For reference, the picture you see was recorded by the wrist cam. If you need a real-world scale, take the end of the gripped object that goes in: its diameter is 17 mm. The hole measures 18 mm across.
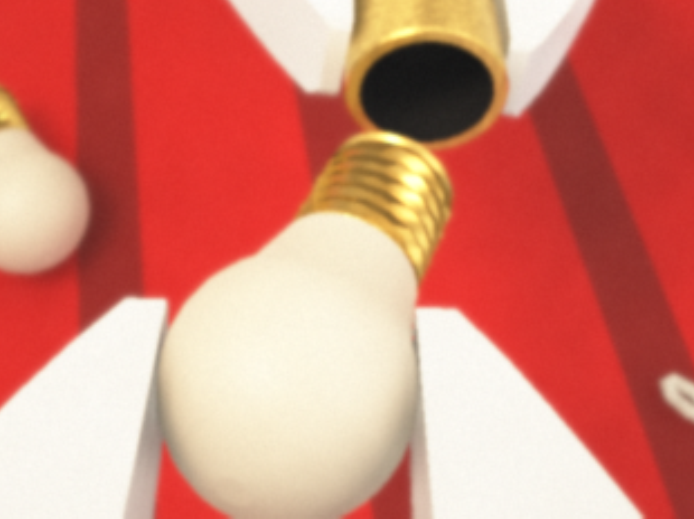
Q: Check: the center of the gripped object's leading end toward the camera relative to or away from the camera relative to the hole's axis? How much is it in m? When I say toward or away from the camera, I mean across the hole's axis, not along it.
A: Away, 0.006 m
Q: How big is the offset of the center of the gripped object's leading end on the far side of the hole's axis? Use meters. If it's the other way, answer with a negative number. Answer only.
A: 0.006
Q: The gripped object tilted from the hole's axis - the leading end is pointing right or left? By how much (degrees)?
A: Right, 20°
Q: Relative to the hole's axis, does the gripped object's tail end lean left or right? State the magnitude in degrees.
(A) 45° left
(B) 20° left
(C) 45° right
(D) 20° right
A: B
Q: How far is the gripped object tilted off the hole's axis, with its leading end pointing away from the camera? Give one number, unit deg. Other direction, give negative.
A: 8
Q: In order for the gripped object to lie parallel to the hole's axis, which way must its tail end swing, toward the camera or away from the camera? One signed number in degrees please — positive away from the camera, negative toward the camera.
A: 8
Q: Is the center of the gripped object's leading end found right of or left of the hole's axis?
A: Left
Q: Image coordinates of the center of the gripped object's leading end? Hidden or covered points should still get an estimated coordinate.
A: x=392, y=182
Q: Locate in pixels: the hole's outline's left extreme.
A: x=358, y=98
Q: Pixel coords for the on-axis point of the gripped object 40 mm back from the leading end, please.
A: x=267, y=424
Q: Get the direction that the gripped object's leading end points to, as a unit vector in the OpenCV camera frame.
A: [0.36, -0.47, 0.81]
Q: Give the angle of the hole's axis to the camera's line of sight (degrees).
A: 42°
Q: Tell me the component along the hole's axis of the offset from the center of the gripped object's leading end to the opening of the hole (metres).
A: 0.010 m
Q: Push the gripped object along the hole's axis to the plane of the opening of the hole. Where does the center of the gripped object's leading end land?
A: x=389, y=127
